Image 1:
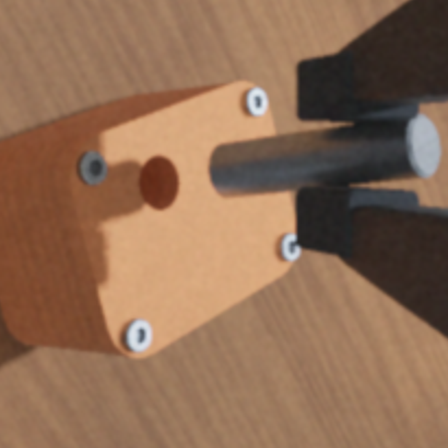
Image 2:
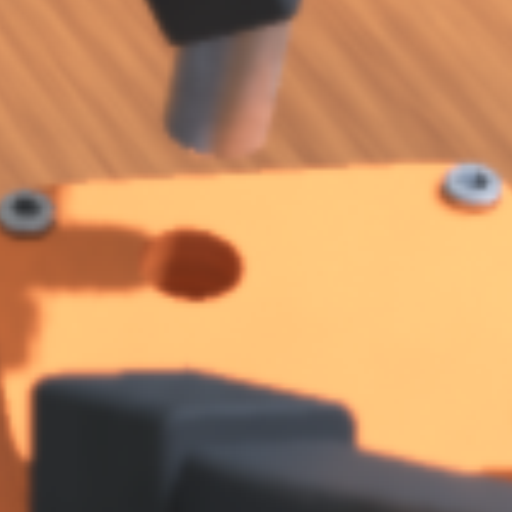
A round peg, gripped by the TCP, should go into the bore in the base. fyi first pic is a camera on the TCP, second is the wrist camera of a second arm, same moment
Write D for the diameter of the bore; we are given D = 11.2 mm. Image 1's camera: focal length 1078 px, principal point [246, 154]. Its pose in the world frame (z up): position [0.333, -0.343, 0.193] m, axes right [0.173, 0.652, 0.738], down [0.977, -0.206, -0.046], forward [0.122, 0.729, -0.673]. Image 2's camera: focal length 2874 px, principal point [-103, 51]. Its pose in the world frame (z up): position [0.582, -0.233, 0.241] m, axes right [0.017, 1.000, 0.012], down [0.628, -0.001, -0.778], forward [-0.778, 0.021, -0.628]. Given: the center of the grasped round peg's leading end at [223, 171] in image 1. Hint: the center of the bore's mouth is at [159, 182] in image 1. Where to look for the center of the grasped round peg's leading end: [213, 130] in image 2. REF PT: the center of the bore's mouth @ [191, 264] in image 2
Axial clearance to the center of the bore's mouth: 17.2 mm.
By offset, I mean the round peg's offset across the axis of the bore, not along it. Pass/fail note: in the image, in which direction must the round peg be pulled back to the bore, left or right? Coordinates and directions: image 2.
Left
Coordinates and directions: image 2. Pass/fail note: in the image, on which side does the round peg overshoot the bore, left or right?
Right
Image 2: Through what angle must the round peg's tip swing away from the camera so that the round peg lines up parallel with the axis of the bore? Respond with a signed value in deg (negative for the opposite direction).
3
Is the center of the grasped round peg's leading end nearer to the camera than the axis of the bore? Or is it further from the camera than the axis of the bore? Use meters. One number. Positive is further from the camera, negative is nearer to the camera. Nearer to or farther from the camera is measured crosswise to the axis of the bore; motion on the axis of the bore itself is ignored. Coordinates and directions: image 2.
0.0017
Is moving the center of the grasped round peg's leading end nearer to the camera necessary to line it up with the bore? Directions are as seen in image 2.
Yes
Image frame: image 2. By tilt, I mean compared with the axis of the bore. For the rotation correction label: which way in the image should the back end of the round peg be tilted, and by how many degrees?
Left, 5°
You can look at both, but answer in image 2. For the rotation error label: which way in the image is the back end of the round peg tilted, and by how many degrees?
Right, 5°
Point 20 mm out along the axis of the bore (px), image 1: [232, 179]
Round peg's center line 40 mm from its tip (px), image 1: [406, 148]
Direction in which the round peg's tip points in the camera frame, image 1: [-0.79, 0.11, 0.61]
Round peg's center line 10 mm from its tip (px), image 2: [229, 51]
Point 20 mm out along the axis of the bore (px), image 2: [206, 118]
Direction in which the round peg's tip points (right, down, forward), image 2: [-0.10, 0.80, 0.59]
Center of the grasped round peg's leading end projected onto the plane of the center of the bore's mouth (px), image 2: [199, 254]
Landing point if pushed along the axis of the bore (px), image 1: [162, 174]
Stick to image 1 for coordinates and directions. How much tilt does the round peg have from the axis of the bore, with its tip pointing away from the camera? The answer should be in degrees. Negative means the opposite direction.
-5
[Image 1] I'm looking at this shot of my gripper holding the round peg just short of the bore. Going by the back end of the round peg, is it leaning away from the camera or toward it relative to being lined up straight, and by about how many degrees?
Away from the camera, 5°
